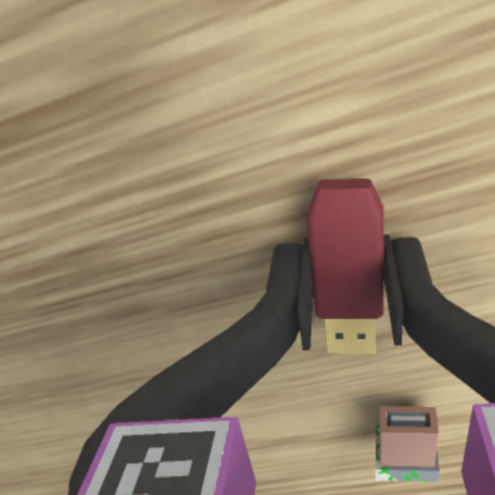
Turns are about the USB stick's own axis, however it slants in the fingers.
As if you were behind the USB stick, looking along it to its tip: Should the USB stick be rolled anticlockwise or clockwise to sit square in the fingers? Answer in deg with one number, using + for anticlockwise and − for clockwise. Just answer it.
5

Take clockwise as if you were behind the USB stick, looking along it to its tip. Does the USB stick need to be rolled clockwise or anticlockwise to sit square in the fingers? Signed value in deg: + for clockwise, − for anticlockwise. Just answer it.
-5
